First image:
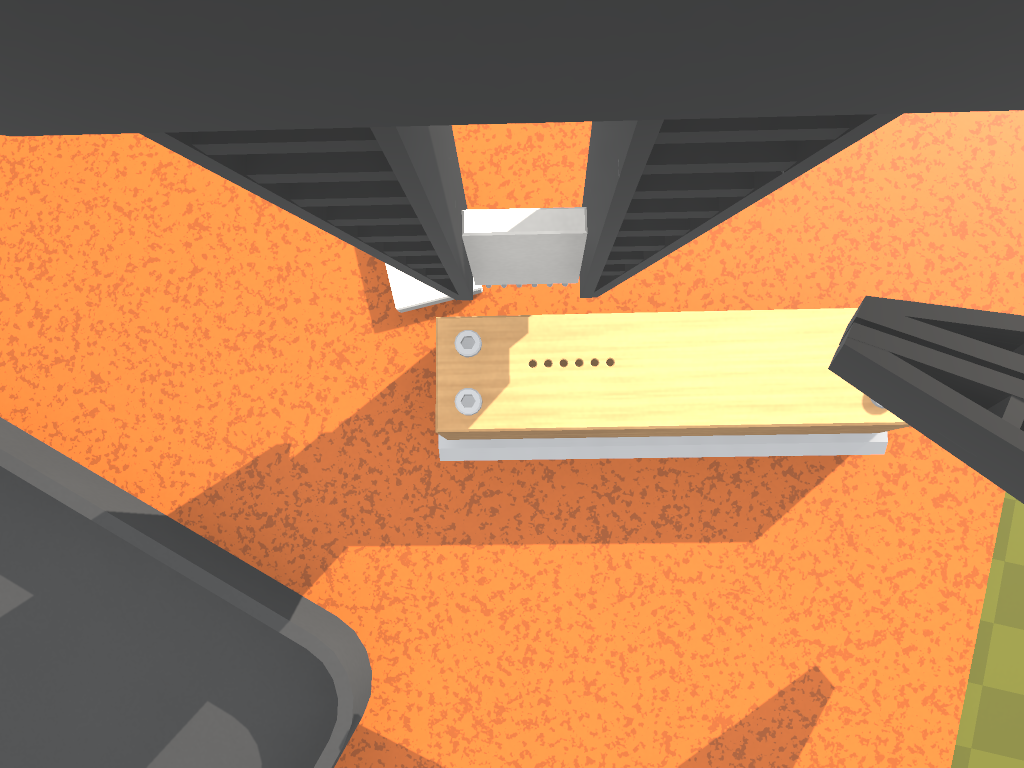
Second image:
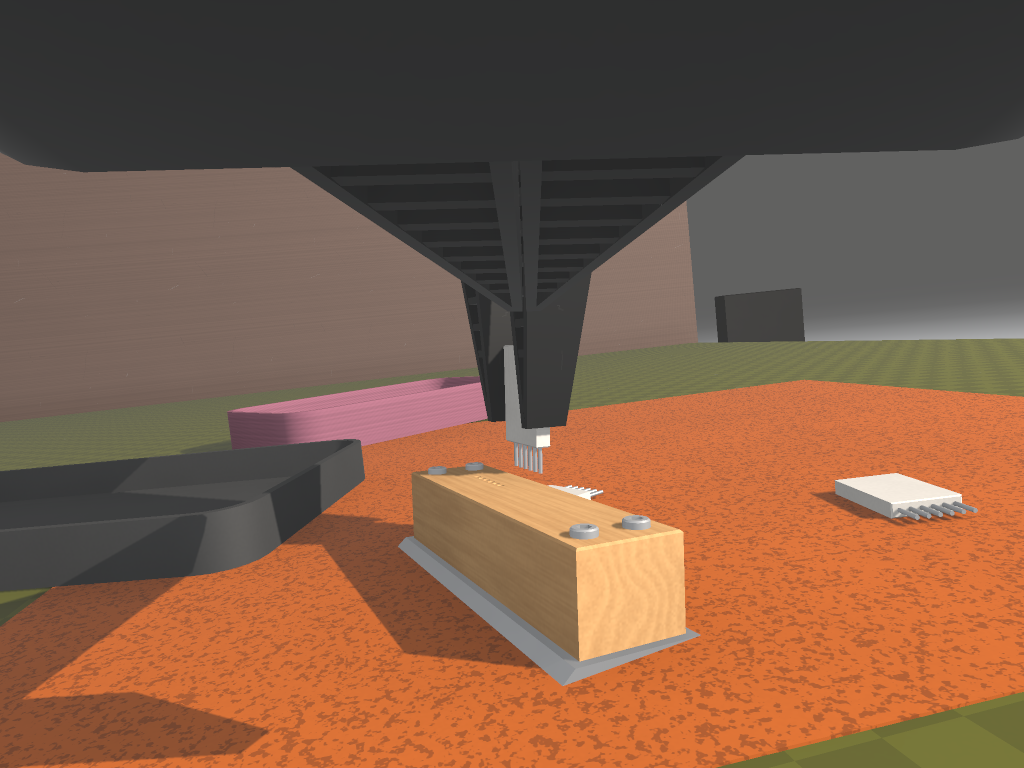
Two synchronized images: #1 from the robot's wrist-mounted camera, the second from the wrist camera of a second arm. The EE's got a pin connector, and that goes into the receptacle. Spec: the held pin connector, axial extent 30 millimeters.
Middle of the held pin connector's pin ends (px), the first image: (526, 284)
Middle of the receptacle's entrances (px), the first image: (571, 363)
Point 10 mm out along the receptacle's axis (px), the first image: (573, 351)
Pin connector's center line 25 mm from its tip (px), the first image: (524, 233)
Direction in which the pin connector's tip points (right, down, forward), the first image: [0.03, 0.15, 0.99]
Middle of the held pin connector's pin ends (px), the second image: (528, 469)
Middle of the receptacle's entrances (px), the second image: (489, 480)
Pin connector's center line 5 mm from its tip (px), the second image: (527, 448)
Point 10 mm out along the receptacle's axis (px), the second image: (487, 436)
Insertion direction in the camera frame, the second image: [0.03, 1.00, 0.04]
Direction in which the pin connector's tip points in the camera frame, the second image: [0.03, 1.00, 0.05]
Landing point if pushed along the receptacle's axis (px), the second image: (528, 470)
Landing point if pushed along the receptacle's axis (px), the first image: (526, 284)
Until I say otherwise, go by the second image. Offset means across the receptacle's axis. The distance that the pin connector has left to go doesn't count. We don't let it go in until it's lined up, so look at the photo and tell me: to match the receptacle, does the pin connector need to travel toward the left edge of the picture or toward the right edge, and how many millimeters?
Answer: Toward the left edge, 9.1 mm
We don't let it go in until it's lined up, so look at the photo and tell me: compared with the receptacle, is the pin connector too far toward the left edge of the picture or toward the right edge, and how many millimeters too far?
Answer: Toward the right edge, 9.1 mm
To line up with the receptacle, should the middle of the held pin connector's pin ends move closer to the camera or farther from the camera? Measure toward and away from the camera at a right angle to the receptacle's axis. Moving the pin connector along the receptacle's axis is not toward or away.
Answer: Closer
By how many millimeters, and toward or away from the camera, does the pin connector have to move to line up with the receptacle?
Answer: 12.1 mm toward the camera.
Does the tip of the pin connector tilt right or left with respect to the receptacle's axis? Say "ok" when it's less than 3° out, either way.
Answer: ok
